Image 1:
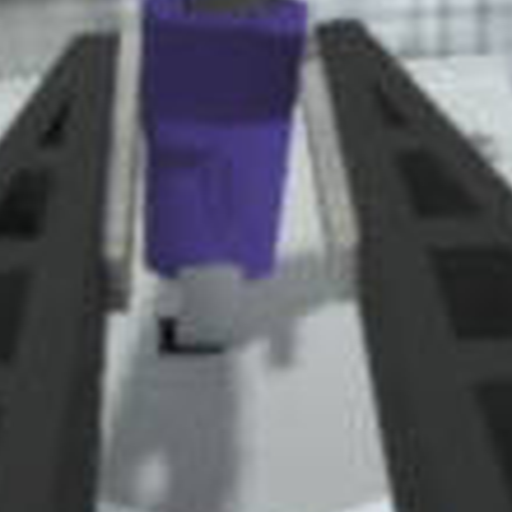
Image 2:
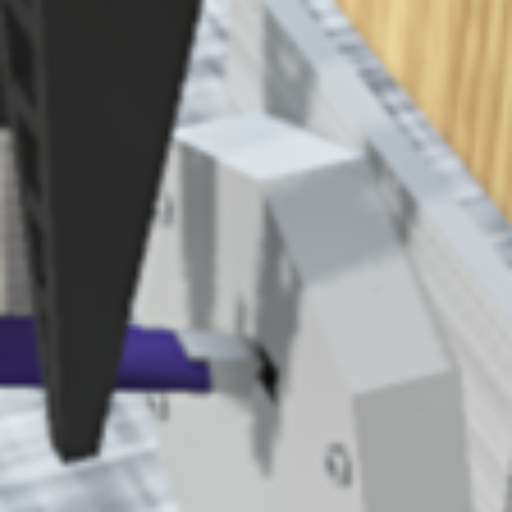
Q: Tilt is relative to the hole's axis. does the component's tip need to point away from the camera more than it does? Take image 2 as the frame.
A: no

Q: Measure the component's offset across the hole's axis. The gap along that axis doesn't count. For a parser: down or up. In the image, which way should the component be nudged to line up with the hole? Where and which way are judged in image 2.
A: down

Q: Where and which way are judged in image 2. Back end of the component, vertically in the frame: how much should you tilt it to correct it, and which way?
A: 15°, down

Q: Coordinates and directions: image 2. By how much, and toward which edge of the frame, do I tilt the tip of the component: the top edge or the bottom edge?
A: 15° toward the top edge
